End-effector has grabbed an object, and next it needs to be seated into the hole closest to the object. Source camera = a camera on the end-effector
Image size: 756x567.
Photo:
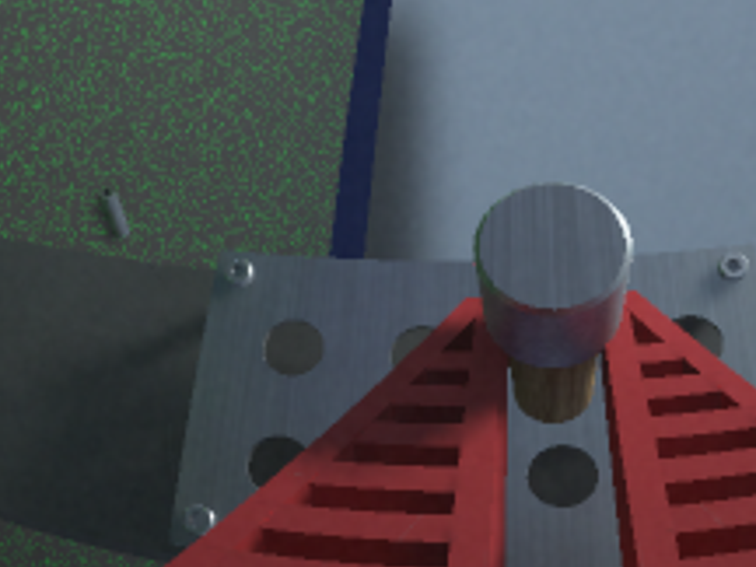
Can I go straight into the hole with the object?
Yes. It's lined up and straight, so slide it straight in.
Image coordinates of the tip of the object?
(553, 388)
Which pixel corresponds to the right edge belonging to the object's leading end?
(593, 387)
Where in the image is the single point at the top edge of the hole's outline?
(562, 444)
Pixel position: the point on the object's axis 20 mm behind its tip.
(553, 333)
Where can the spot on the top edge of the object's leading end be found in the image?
(553, 353)
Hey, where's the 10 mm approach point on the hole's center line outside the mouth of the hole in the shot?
(562, 464)
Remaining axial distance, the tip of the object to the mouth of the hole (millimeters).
Hard to tell from nearly end-on: roughly 56 to 74 mm. A side view would help.
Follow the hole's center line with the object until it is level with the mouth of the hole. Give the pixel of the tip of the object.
(557, 480)
